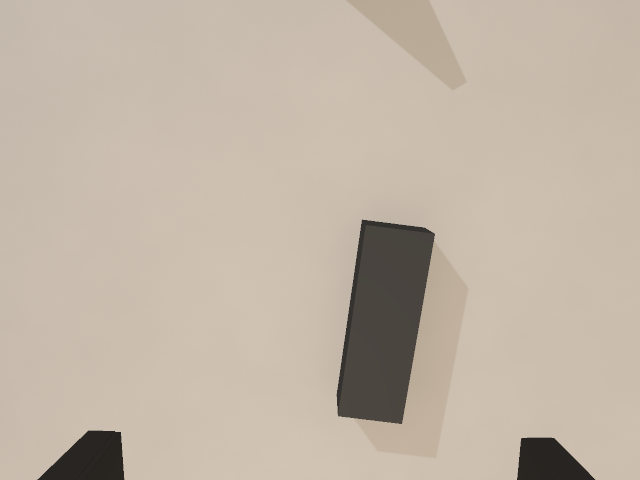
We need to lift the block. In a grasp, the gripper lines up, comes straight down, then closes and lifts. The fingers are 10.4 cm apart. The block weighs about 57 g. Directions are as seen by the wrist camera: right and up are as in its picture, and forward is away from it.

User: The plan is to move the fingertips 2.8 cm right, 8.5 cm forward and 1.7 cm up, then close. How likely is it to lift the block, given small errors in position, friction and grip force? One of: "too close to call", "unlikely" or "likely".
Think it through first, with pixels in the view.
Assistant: Open fingertips: [267, 328] and [494, 331]
Their height above the table: 2.7 cm
Way in: clear.
Between the pads: nothing. They close 0.7 cm short of it.
Answer: unlikely
